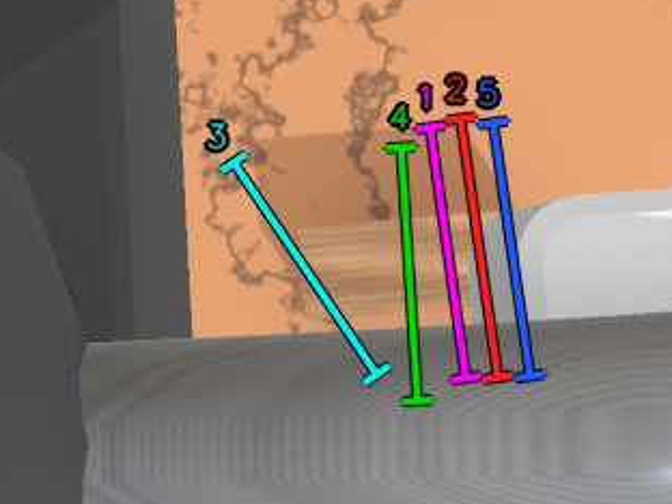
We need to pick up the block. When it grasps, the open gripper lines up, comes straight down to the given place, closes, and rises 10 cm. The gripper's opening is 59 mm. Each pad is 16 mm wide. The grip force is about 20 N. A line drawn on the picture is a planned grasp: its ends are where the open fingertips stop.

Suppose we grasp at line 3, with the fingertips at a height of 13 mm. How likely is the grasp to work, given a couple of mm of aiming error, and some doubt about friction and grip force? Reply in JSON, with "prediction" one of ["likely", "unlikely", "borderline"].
{"prediction": "unlikely"}
